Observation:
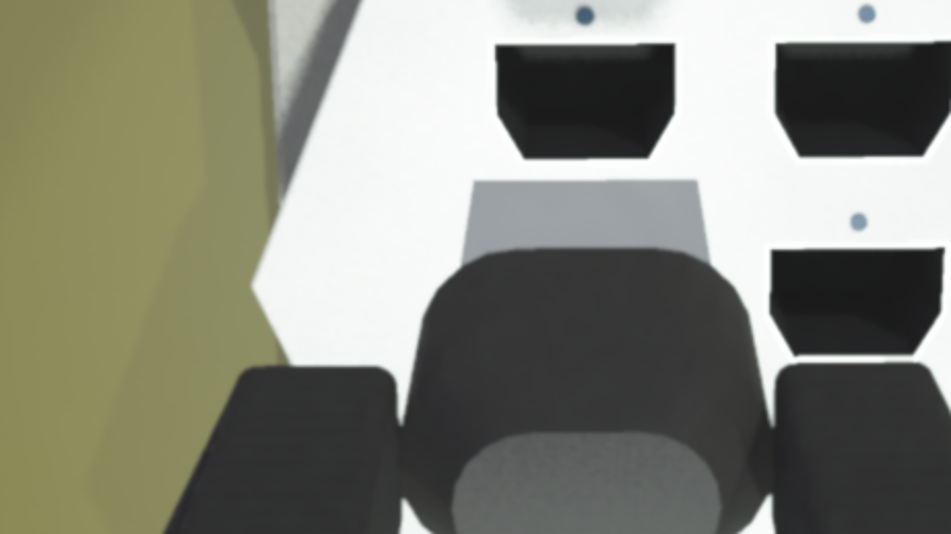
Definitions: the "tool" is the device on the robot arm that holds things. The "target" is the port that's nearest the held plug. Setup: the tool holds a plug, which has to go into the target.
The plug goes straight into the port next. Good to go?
Yes. It's lined up and straight, so push it straight in.
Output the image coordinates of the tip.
[586, 249]
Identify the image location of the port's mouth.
[585, 102]
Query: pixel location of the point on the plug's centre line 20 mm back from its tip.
[586, 353]
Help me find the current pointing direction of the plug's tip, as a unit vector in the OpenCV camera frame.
[-0.01, -0.30, 0.95]
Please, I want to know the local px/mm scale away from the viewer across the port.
9.1
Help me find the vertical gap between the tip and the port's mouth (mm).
39.6
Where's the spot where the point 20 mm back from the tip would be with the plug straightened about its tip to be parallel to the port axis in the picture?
[586, 353]
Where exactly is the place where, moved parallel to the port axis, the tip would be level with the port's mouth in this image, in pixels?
[585, 101]
